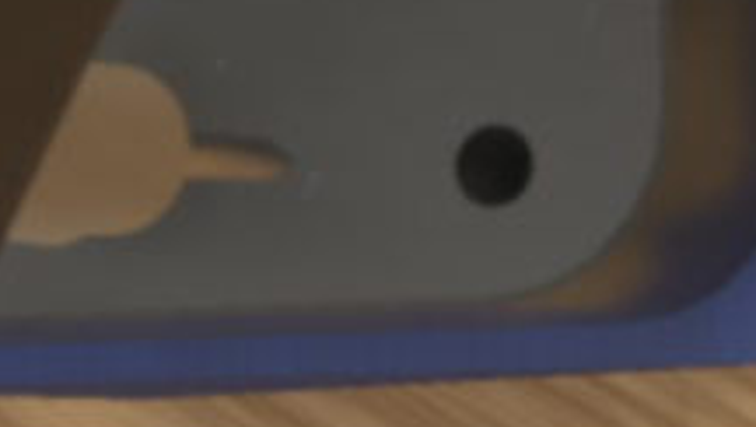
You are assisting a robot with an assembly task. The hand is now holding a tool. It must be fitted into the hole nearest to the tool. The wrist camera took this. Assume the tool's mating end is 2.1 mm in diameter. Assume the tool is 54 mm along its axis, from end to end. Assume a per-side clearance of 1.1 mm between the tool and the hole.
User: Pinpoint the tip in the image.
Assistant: (291, 160)

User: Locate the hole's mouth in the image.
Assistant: (493, 165)

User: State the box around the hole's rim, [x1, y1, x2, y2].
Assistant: [454, 123, 533, 207]

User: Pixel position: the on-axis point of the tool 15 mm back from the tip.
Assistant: (131, 151)

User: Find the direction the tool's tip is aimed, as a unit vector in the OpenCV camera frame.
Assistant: [0.57, -0.01, 0.82]

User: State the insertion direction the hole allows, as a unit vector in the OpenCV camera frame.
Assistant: [0.55, 0.05, 0.84]

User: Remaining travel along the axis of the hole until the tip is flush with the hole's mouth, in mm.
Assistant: 24.0 mm

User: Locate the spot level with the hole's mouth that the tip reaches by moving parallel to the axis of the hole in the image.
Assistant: (490, 203)

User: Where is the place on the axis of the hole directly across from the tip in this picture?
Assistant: (295, 119)

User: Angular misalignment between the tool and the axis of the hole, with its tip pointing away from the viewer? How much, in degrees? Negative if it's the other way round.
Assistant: -1

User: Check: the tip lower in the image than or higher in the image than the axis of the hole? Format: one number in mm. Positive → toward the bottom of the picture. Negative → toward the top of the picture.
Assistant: 1.9

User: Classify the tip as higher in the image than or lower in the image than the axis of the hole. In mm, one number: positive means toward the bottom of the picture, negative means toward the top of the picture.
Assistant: 1.9

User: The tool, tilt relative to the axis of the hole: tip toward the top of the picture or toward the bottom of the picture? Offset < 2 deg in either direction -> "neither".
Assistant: Up

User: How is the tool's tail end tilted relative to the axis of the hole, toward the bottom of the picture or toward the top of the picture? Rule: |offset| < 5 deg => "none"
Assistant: none

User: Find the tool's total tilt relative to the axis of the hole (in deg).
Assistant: 4
